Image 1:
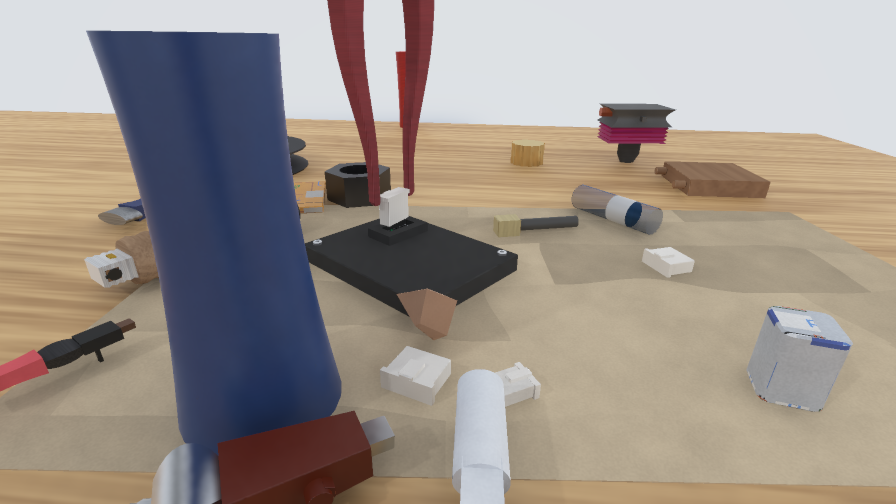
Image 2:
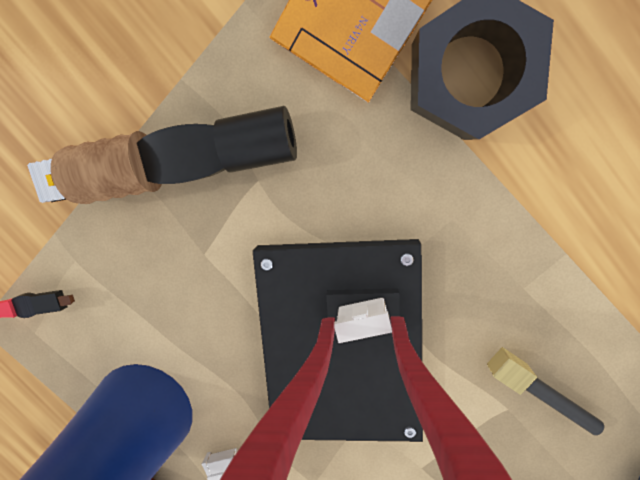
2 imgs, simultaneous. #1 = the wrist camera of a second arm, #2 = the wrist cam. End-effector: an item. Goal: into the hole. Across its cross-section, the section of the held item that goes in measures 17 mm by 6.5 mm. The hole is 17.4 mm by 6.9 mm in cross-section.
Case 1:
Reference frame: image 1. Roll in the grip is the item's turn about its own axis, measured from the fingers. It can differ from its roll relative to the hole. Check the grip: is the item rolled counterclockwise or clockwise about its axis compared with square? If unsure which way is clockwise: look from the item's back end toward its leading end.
Counterclockwise
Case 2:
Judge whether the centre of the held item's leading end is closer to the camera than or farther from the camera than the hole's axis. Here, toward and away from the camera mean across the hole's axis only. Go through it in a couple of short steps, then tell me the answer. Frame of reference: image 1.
Image 1: leading end at (394, 220), hole at (398, 225)
Image 2: leading end at (362, 310), hole at (363, 314)
Let g be the gap along the axis, d the offset away from image 1's camera, and s the offset to the right in image 1
s ≈ -1.8 mm
In image 1 it looks 2.4 mm out along the axis: 0.93 g + 0.37 d = 2.4
In image 2 it looks -1.7 mm out along the axis: 0.41 g - 0.71 d + 0.58 s = -1.7
Solving: g = 1.8 mm, d = 2.0 mm
Answer: Farther
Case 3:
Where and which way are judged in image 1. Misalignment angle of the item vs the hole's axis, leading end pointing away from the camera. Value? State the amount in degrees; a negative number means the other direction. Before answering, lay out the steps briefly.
If it were straight, the item would be seen about 69° from end-on
It's seen about 69° from end-on
Its back end leans 69 - 69 = 0°
Answer: 0
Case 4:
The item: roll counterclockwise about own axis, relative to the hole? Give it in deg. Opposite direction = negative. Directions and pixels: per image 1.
12
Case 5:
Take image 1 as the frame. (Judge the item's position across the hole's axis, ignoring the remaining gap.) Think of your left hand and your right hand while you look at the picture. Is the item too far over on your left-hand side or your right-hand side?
It's too far over on the left-hand side.
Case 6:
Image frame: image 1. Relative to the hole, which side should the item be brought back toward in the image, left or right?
Right
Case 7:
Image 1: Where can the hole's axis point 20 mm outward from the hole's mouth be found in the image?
(396, 188)
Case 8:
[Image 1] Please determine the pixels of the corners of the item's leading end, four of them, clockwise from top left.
(379, 224), (399, 214), (409, 217), (389, 227)
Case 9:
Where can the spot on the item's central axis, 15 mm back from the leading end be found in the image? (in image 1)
(393, 193)
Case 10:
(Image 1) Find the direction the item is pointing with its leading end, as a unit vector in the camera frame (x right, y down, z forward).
[-0.01, 0.91, 0.42]
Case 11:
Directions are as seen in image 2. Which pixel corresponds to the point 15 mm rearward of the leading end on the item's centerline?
(362, 327)
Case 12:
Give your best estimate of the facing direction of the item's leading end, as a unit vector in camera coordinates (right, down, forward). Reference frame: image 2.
[0.10, -0.23, 0.97]
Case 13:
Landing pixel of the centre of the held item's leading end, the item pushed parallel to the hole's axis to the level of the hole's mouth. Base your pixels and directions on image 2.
(362, 308)
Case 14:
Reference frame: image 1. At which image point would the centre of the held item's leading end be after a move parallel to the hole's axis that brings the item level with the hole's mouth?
(394, 223)
